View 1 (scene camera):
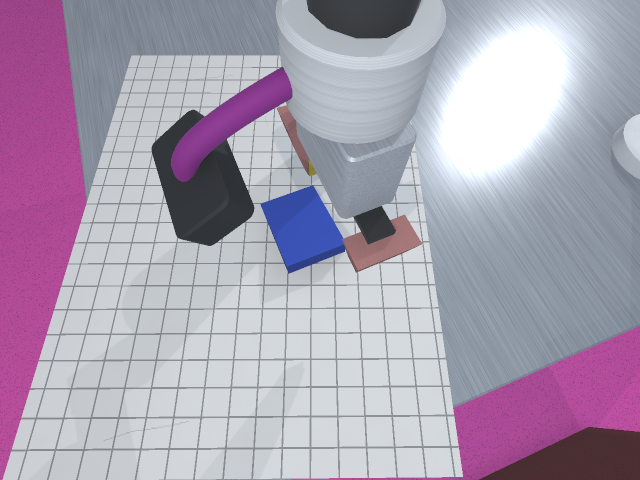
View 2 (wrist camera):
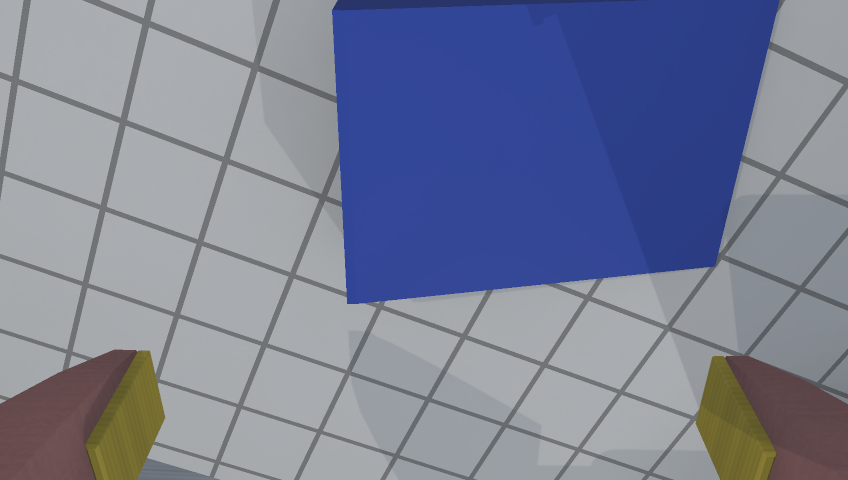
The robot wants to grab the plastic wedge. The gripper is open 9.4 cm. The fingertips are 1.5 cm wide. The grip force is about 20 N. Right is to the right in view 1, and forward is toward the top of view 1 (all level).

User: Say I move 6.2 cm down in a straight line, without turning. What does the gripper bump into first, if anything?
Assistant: The plastic wedge
